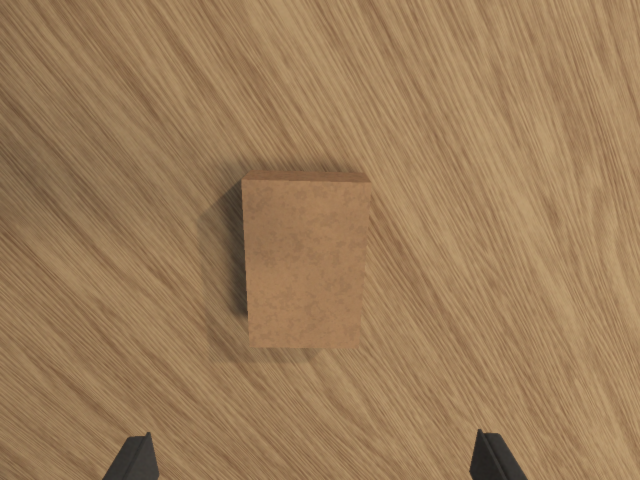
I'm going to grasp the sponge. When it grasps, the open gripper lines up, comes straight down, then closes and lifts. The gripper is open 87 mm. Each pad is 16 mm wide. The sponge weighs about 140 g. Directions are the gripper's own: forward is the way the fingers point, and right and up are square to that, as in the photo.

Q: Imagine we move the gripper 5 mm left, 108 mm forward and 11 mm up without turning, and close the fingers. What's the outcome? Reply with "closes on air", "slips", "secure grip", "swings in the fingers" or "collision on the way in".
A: secure grip
